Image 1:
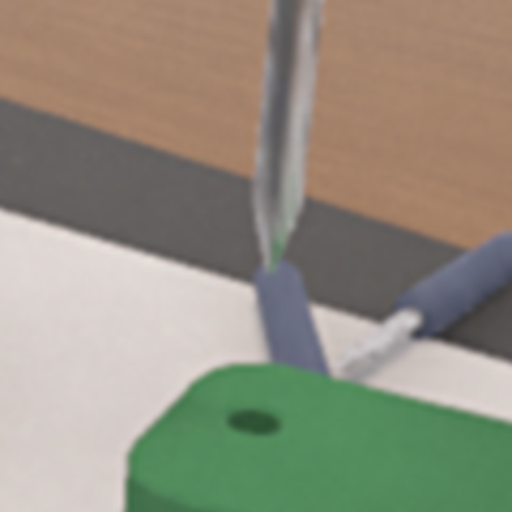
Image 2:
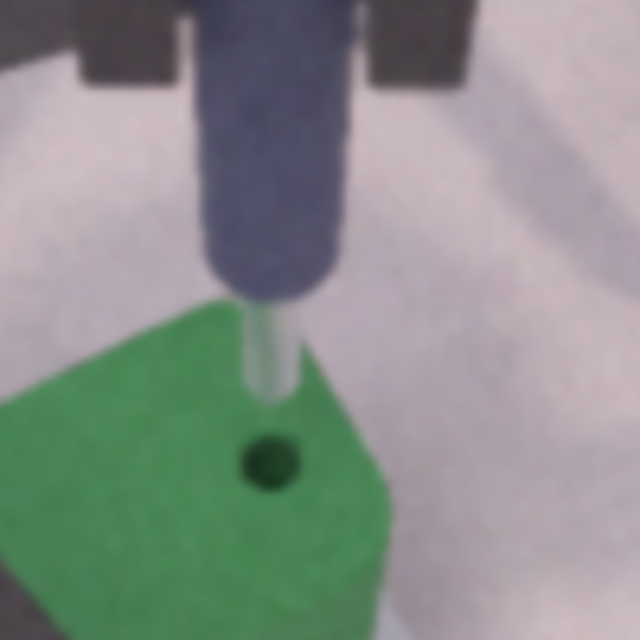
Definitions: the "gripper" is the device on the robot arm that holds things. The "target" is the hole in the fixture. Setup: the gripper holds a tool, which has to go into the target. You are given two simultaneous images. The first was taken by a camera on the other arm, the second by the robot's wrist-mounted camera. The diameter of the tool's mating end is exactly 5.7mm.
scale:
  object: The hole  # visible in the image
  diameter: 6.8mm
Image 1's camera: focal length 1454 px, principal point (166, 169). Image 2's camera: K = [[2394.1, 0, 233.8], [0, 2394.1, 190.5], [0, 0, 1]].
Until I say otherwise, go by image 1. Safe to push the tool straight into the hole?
Yes. It's lined up and straight, so guide it straight in.
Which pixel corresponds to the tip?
(270, 270)
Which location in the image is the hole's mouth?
(254, 417)
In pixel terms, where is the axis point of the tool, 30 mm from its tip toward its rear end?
(295, 16)
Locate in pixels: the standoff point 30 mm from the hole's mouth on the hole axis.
(277, 181)
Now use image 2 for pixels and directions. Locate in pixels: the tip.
(270, 403)
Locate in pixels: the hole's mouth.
(270, 462)
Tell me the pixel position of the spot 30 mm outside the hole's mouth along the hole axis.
(271, 363)
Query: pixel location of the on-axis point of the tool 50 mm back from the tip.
(272, 197)
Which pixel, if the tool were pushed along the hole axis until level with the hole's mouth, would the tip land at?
(270, 463)
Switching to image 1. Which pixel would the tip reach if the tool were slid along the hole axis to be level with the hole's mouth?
(256, 417)
